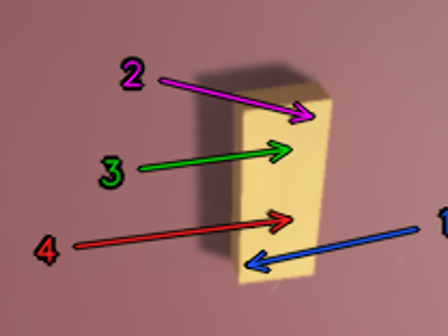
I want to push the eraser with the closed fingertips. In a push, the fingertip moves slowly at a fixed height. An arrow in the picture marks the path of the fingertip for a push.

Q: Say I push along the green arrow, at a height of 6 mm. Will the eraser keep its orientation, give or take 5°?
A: No
